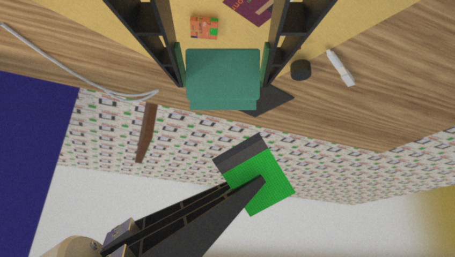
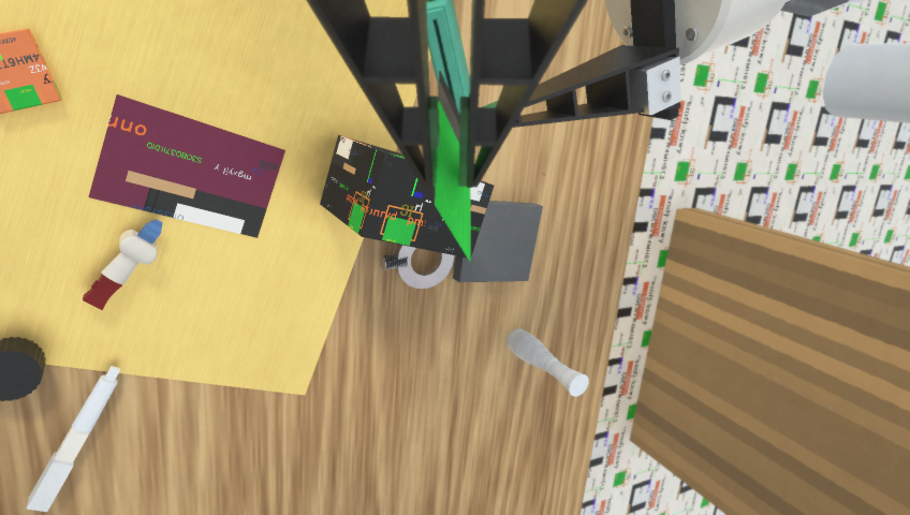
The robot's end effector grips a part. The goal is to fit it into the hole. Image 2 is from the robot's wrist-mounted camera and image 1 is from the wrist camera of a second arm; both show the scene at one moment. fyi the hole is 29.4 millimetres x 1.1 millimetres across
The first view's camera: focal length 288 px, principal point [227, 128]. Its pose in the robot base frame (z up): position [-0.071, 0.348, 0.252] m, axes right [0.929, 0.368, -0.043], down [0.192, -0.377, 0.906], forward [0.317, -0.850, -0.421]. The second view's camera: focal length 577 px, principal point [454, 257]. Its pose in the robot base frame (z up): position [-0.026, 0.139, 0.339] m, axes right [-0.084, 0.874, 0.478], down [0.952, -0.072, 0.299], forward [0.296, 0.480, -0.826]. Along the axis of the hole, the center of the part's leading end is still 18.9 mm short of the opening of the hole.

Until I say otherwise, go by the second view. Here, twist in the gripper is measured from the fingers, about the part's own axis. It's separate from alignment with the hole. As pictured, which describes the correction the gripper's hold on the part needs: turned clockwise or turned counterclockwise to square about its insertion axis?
It needs to be turned clockwise.
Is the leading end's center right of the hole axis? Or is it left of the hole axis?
right
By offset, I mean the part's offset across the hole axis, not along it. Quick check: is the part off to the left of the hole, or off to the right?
It's off to the right.
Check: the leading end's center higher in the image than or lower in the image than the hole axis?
lower
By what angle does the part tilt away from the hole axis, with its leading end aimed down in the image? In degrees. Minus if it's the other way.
-32
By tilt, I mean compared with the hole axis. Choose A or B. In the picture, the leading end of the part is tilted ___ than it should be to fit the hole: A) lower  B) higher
B
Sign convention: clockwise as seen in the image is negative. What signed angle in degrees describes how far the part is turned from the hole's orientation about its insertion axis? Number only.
3
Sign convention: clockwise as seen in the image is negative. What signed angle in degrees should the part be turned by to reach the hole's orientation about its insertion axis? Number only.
-3
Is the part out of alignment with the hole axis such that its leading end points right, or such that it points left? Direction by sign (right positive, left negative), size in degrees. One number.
-1
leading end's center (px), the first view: [234, 146]
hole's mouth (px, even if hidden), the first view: [223, 109]
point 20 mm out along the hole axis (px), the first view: [223, 147]
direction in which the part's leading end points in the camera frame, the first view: [-0.53, -0.82, -0.21]
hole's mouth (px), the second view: [446, 71]
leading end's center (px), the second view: [456, 108]
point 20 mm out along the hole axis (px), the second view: [442, 88]
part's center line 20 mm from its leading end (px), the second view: [455, 168]
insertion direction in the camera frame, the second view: [0.04, -0.51, 0.86]
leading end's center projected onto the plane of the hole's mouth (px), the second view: [458, 90]
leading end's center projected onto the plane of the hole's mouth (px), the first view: [235, 109]
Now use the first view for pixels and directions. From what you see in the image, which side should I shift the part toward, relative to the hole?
The left
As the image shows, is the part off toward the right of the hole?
Yes
